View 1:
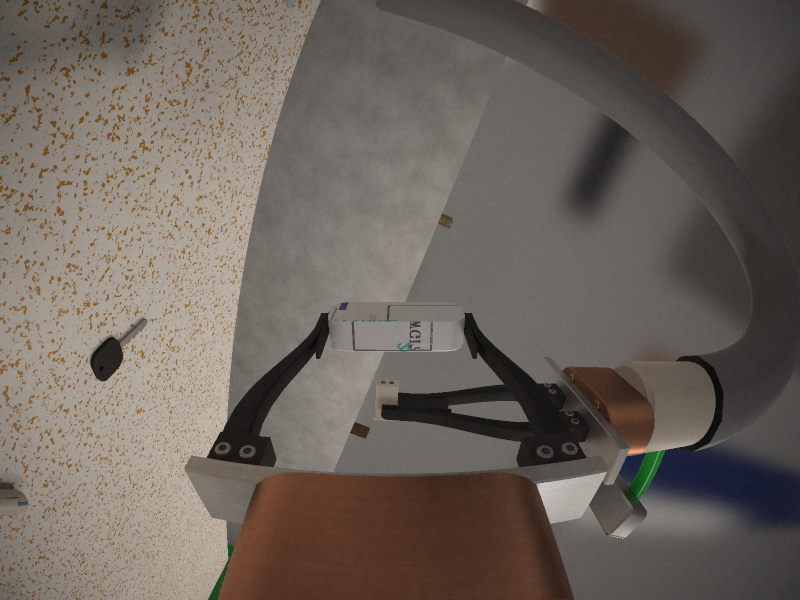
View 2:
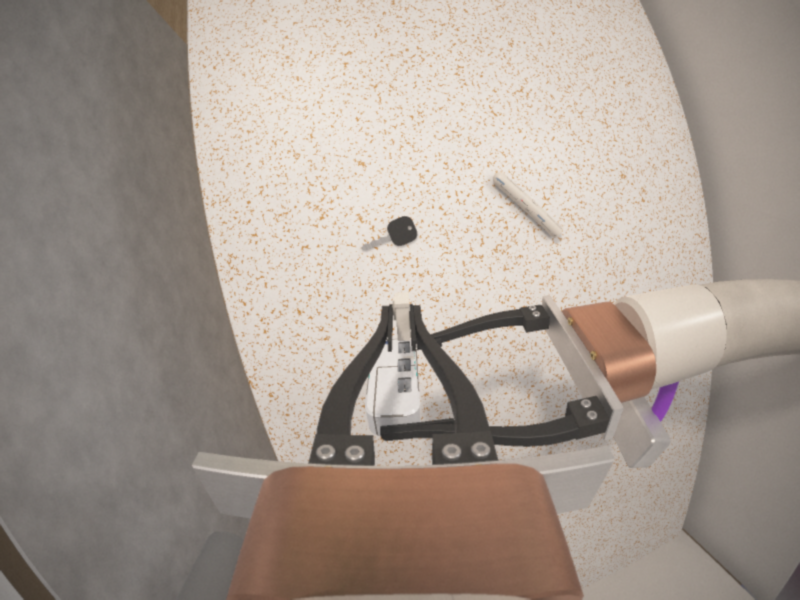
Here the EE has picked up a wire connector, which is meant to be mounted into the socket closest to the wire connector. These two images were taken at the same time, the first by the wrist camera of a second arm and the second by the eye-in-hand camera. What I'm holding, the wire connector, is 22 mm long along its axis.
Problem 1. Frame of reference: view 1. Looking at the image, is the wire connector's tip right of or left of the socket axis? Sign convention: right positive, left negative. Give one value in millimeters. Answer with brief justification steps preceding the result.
Leading end at (387, 382), socket at (386, 345)
Gap along the axis ≈ 20.4 mm
Pushed straight in, it lands at (387, 347)
Its miss has a component of 0.7 px right
Scale that way ≈ 2.04 px/mm
Offset = 0.7 / 2.04 = 0.3 mm
Answer: +0.3
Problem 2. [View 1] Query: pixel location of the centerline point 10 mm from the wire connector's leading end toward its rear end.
(386, 398)
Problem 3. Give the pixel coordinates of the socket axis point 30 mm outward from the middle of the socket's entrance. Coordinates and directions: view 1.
(387, 396)
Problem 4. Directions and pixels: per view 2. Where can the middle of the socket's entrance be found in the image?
(404, 364)
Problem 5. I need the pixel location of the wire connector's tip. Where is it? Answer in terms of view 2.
(404, 335)
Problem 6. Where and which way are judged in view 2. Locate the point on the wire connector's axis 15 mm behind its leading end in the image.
(402, 310)
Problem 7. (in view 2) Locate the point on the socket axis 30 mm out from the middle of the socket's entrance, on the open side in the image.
(400, 319)
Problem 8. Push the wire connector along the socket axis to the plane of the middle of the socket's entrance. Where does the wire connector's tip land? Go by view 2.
(406, 365)
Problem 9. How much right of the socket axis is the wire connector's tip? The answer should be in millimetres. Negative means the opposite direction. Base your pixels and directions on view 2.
+1.3
